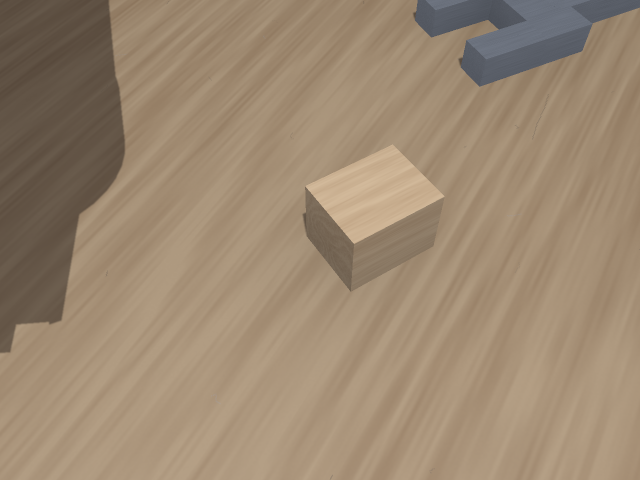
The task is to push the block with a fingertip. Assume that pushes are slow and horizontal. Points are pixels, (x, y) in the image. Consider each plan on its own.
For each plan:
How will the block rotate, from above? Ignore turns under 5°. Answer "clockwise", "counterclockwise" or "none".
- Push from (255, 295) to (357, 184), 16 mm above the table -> clockwise
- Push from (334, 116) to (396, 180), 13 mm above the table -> clockwise
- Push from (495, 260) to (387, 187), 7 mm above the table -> counterclockwise
